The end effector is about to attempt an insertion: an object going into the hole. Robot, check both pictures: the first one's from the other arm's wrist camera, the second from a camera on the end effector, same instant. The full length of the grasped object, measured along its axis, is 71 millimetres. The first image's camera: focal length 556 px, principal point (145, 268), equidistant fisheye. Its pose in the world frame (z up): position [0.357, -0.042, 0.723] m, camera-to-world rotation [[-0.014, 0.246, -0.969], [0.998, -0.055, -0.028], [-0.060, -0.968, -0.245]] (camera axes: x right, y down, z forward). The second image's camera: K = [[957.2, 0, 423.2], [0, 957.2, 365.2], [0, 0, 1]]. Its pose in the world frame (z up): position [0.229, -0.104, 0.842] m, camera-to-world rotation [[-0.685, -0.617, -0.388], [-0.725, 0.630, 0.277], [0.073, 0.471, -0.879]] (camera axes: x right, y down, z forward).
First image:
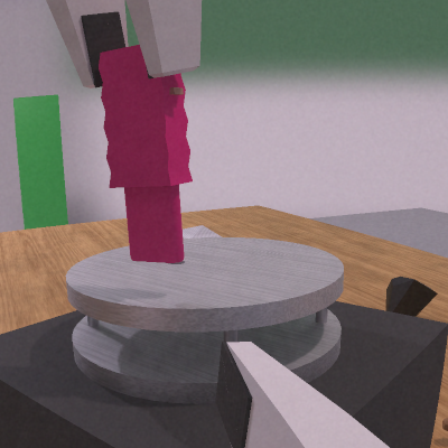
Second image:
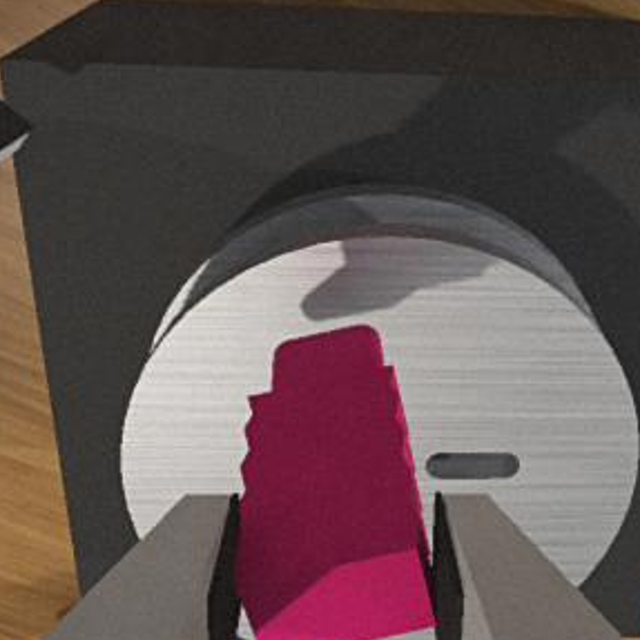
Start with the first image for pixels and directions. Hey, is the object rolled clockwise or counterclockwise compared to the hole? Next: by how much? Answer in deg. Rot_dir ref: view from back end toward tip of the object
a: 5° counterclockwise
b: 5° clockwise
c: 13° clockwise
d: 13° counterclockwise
d
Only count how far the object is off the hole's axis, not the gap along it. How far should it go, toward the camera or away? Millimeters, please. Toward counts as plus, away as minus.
-47.0 mm
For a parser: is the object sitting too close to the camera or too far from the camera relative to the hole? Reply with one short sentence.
It is too close to the camera.
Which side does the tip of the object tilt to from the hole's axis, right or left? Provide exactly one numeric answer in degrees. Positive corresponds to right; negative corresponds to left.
1
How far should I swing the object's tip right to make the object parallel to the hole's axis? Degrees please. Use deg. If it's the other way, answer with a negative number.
-1
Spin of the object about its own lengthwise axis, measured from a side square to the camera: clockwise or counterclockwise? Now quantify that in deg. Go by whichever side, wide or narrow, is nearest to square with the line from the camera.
33° clockwise
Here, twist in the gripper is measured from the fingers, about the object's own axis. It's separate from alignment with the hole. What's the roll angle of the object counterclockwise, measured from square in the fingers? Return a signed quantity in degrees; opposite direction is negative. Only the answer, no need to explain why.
13
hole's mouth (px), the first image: (165, 260)
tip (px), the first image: (157, 260)
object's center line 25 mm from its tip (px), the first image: (150, 186)
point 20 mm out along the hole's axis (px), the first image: (162, 213)
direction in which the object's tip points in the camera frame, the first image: [0.08, 0.97, 0.22]
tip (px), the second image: (326, 346)
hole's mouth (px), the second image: (472, 465)
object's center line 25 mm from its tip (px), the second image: (330, 414)
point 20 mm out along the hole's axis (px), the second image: (484, 522)
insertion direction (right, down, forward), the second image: [-0.07, -0.47, 0.88]
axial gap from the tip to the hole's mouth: 11.4 mm
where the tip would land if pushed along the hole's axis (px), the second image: (327, 320)
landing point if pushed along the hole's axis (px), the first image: (158, 292)
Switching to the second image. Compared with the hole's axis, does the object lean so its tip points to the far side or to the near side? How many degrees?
0°
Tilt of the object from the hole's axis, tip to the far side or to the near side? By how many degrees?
0°
